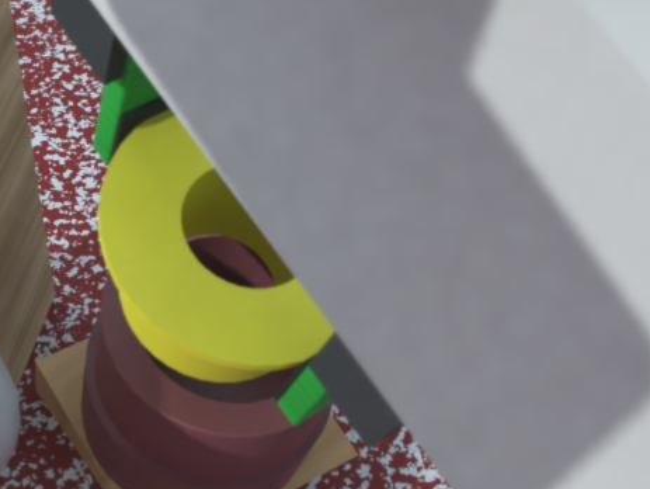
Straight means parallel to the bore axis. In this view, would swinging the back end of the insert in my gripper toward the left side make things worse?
No

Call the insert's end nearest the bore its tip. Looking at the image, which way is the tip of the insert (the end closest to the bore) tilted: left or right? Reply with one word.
left

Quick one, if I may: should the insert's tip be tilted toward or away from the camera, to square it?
Toward

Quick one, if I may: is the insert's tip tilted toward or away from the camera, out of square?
Away

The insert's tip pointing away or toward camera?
away

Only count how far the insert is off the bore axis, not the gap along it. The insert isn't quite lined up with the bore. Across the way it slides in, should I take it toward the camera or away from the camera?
away

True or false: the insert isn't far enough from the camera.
True

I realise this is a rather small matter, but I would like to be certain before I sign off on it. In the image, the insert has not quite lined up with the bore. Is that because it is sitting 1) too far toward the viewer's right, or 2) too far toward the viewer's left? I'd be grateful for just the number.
2

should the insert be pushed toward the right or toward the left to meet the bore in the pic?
toward the right
